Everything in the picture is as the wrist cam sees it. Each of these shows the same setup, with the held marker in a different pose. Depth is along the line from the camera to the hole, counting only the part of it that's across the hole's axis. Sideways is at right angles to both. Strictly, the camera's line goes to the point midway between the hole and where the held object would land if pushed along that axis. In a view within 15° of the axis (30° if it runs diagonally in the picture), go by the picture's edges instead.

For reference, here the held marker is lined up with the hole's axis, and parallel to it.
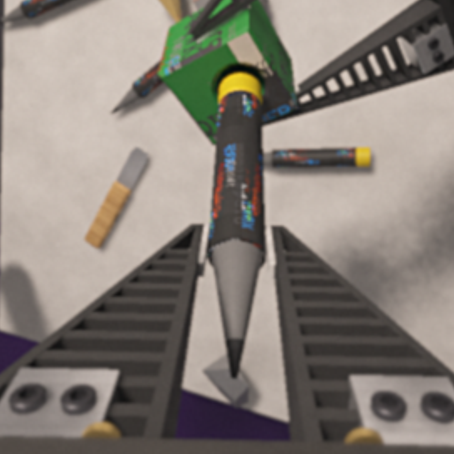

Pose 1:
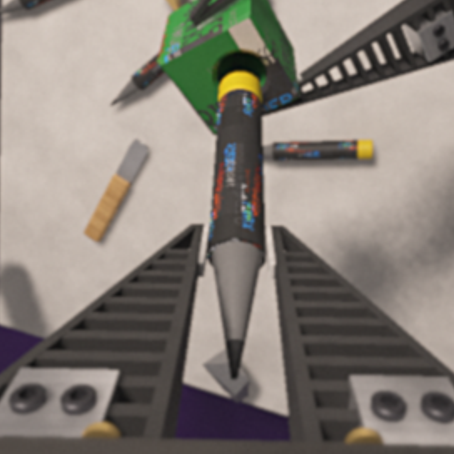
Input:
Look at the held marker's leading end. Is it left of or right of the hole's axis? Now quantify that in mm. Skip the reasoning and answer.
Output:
Left, 0.4 mm

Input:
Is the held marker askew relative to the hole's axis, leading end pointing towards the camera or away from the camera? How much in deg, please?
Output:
0 degrees

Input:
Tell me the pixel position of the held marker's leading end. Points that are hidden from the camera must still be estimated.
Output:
(240, 89)

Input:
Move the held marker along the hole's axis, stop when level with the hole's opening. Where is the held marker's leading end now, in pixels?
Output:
(240, 87)

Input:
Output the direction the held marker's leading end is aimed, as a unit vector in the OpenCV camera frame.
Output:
[0.01, -0.72, 0.70]

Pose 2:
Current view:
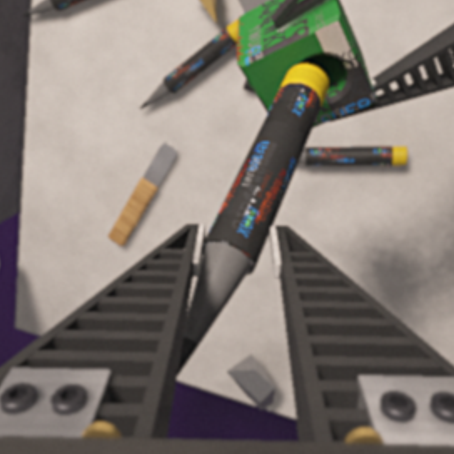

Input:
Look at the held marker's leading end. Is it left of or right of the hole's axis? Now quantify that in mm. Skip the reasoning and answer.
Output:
Left, 5.7 mm

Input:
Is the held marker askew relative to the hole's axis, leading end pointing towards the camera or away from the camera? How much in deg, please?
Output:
Towards, 1 degree

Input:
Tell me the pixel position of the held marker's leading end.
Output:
(308, 81)

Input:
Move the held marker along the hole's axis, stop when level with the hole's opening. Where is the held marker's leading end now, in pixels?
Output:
(307, 77)

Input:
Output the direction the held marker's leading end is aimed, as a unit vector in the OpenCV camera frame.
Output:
[0.35, -0.73, 0.58]

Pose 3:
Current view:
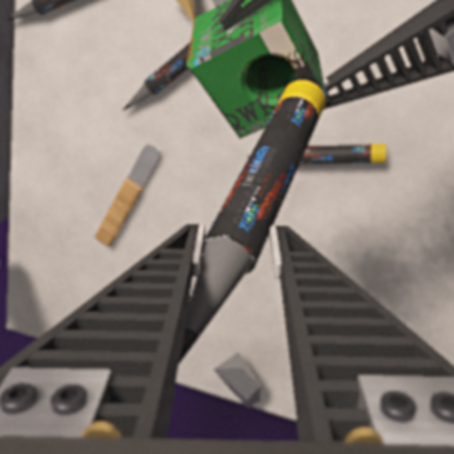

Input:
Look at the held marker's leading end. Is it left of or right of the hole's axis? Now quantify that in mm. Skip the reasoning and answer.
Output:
Right, 13.7 mm

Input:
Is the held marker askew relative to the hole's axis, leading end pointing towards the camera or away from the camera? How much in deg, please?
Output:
Away, 3 degrees

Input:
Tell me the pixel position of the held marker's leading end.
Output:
(305, 98)

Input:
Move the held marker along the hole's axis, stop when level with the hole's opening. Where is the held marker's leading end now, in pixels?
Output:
(304, 91)

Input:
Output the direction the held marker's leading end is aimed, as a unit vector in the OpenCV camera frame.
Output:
[0.34, -0.66, 0.67]

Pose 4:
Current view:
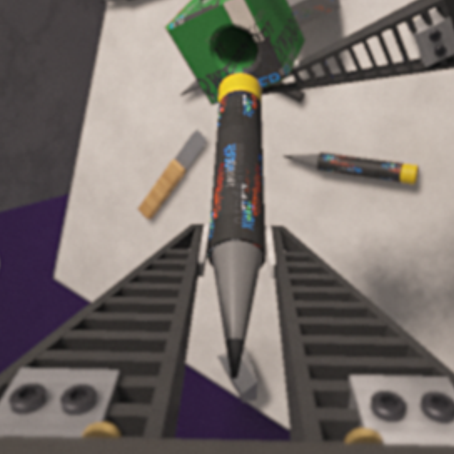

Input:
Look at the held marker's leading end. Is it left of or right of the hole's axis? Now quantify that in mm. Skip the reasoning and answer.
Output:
Right, 11.6 mm

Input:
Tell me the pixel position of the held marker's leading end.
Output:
(240, 91)

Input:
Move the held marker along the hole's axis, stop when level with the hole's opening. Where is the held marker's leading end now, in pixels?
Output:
(257, 62)

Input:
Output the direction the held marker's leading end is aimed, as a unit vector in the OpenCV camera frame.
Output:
[0.01, -0.71, 0.70]

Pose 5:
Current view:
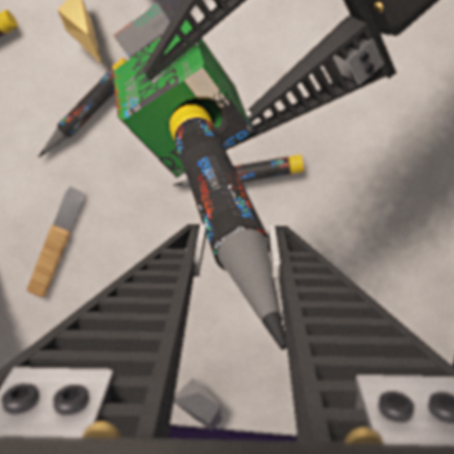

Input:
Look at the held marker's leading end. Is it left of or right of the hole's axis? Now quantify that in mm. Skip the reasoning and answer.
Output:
Left, 4.6 mm

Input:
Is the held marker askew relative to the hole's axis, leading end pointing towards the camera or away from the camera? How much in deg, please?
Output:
Away, 9 degrees

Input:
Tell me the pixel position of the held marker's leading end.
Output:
(189, 123)

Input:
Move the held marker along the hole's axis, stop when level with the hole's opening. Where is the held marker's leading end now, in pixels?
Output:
(189, 121)

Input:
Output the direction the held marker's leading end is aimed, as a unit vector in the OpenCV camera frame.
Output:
[-0.25, -0.54, 0.80]

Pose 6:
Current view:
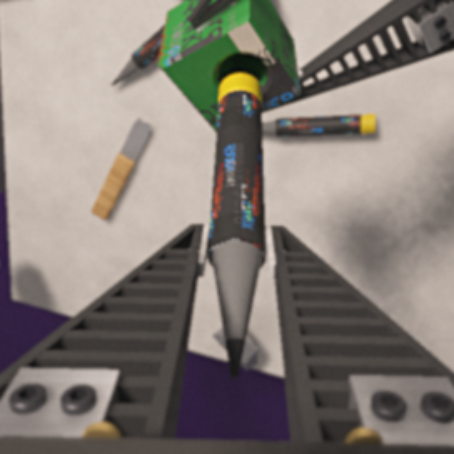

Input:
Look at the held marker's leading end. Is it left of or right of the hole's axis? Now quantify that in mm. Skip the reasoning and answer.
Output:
Left, 1.0 mm

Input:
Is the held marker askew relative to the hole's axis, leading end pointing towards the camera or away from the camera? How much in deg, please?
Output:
Away, 5 degrees

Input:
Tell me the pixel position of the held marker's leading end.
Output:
(240, 91)

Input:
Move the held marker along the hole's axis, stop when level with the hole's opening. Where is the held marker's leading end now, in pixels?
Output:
(240, 87)

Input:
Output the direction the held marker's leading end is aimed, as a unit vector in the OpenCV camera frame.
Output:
[0.01, -0.71, 0.70]

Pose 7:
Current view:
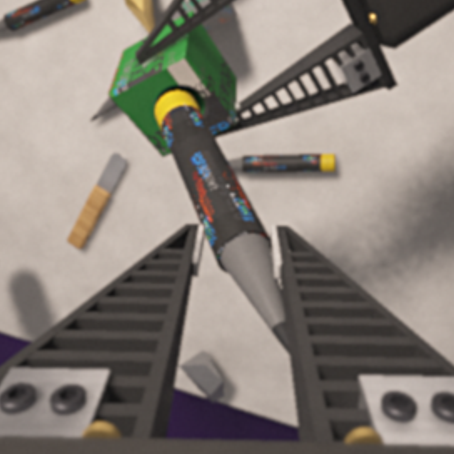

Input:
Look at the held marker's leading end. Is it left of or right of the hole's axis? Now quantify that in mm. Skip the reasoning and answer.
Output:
Left, 3.0 mm

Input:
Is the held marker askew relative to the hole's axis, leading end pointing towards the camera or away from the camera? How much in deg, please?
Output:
Away, 9 degrees

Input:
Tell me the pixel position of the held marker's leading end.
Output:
(175, 109)

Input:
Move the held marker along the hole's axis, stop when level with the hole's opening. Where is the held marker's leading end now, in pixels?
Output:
(180, 81)

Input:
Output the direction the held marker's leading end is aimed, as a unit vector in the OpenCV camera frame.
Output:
[-0.32, -0.61, 0.72]
